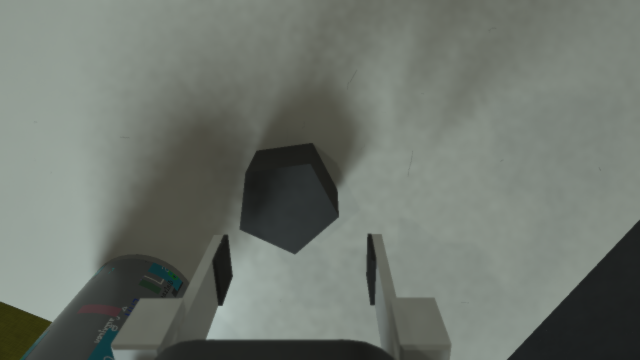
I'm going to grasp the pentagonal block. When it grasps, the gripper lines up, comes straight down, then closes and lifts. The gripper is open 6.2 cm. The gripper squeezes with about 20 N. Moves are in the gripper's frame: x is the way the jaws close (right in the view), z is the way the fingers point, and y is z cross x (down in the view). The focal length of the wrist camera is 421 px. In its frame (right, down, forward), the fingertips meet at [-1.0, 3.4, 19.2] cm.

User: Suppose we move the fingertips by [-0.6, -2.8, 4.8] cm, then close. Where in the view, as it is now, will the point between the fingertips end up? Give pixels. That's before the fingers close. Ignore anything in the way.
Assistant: [291, 161]

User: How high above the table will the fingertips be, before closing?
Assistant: 0.6 cm

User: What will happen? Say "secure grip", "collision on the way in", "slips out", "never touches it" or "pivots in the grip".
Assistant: secure grip
